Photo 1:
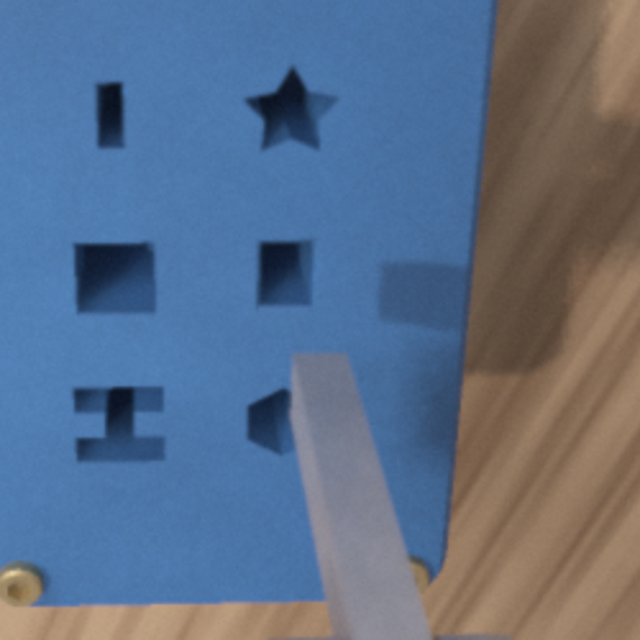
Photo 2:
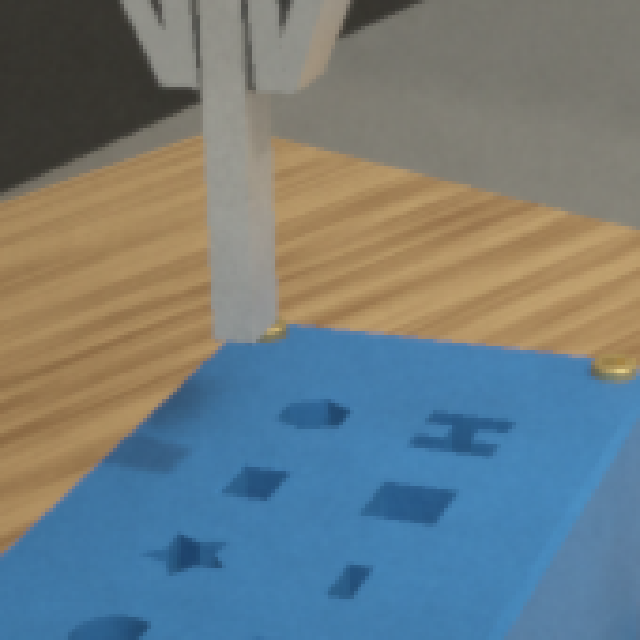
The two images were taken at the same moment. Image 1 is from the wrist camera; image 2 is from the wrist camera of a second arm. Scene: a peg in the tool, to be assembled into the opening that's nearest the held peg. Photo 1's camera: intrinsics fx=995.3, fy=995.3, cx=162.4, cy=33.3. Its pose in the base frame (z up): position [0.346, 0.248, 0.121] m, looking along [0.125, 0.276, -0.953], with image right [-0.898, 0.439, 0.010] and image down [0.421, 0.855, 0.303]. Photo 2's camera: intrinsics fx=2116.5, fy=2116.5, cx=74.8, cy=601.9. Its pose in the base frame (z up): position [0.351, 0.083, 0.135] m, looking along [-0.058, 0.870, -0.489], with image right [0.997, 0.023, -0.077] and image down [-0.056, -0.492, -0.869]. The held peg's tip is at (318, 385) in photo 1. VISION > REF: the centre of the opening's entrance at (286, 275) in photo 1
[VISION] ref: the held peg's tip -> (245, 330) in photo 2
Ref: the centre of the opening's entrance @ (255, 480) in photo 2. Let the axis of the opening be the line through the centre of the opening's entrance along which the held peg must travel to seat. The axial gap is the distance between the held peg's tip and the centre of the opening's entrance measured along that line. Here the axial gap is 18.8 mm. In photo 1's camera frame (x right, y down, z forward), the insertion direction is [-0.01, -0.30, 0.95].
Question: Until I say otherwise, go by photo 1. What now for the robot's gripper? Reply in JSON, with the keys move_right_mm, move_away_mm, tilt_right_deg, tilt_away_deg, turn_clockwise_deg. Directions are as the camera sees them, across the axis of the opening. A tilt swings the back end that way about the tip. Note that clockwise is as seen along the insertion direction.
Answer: {"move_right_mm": -0.5, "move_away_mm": -0.1, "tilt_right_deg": 0, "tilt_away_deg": 0, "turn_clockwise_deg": 0}
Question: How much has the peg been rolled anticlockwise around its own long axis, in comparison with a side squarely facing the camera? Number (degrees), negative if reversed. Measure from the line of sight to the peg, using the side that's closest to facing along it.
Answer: -13.5
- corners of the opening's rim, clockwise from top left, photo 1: (260, 243), (314, 242), (312, 307), (259, 308)
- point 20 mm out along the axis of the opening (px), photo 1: (315, 393)
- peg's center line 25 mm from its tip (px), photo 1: (375, 620)
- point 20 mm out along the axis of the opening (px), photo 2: (248, 321)
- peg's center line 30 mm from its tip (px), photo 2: (235, 67)
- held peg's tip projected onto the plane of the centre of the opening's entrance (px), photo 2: (251, 479)
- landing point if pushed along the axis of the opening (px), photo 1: (291, 275)
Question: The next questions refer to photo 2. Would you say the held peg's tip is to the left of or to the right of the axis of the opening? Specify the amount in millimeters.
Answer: left, 0.4 mm
